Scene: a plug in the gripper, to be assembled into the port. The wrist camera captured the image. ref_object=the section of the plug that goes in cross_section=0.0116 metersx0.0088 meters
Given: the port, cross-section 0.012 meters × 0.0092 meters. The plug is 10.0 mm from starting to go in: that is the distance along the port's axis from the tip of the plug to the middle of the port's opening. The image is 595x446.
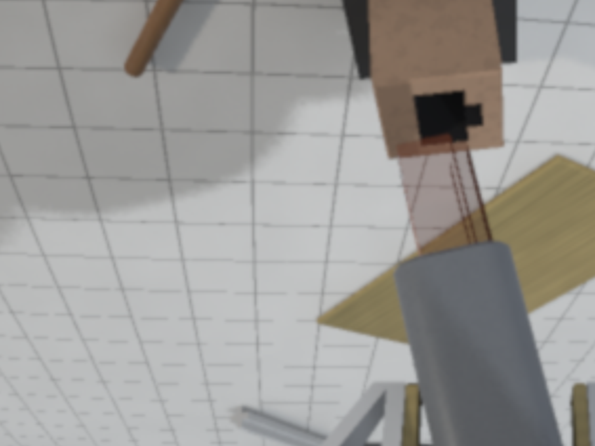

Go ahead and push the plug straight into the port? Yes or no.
No. Swing the plug's tail end 8° to the left and 11° nearer to the camera, pivoting on its tip. Shift the plug 3 mm to the right and 6 mm further from the camera. Then push it straight in.
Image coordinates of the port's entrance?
[441, 119]
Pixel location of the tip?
[424, 157]
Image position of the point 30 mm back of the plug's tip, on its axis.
[481, 389]
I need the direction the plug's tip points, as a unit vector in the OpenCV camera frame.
[-0.24, -0.90, 0.36]
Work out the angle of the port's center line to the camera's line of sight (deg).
53°
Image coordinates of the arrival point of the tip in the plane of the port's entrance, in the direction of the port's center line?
[419, 94]
